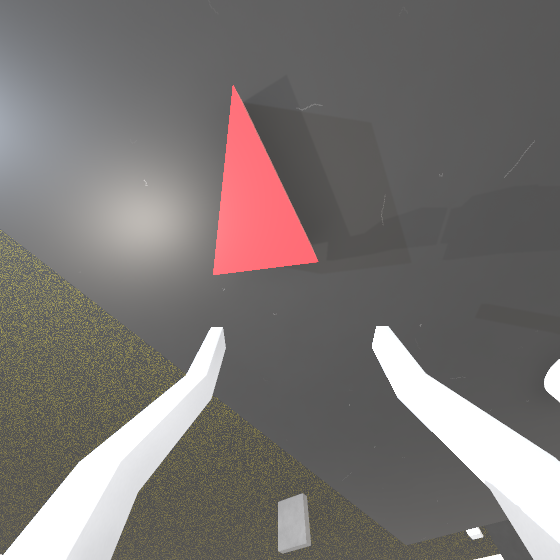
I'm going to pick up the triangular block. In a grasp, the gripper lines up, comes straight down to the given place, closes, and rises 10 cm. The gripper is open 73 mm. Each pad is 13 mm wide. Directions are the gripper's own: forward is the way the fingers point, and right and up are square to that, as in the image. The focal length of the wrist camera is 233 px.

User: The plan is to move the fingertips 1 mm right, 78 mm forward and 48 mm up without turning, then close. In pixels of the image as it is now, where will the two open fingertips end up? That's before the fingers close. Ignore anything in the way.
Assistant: (241, 208) and (346, 208)

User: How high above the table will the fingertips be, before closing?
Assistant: 9 mm

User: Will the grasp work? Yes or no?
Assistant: No

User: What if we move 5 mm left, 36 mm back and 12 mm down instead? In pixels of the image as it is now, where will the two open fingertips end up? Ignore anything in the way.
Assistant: (195, 427) and (390, 425)

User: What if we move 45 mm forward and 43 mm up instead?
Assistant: (232, 227) and (358, 226)
